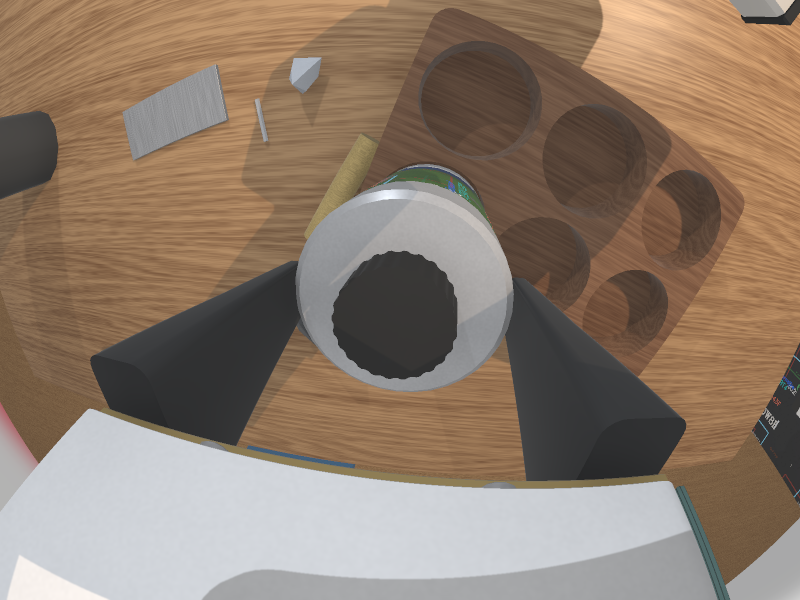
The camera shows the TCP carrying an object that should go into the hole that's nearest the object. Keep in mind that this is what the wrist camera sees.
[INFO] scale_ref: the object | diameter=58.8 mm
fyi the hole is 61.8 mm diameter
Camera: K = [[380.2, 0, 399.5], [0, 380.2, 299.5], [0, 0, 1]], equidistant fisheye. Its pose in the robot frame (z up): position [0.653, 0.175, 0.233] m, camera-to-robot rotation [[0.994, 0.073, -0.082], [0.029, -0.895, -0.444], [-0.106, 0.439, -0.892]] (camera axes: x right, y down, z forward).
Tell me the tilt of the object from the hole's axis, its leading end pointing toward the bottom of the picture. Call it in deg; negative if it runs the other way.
2
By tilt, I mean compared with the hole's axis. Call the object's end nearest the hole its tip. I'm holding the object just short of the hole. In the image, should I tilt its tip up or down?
Up
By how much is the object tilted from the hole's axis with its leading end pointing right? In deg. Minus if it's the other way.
1
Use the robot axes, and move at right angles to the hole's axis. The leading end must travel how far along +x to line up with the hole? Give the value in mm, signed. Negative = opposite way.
0.3
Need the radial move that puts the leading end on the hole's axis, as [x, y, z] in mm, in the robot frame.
[0.3, -0.4, 0.0]
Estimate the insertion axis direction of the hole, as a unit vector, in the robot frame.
[0.00, 0.00, -1.00]
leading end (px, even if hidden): [426, 220]
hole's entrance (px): [427, 219]
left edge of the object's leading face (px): [374, 219]
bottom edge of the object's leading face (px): [424, 270]
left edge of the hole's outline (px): [368, 218]
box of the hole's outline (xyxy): [369, 161, 485, 274]
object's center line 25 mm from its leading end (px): [422, 232]
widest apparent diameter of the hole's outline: 117 px
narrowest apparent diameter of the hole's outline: 112 px
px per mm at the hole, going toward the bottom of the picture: 1.8
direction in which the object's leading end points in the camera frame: [0.13, -0.40, 0.91]
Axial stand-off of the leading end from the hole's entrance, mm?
Unclear from nearly end-on: probably 0 to 14 mm. A look from the side would help.
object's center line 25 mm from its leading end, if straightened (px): [424, 234]
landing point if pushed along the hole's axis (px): [426, 219]
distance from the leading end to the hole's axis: 0.5 mm
